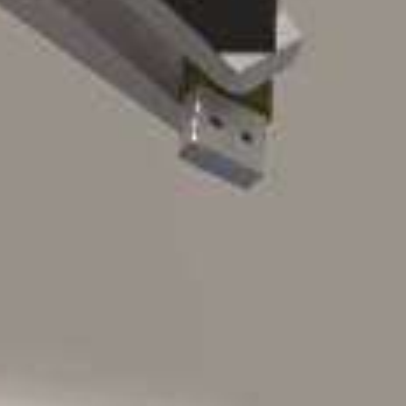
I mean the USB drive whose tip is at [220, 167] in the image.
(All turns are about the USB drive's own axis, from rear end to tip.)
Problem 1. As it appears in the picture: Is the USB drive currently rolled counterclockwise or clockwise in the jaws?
clockwise
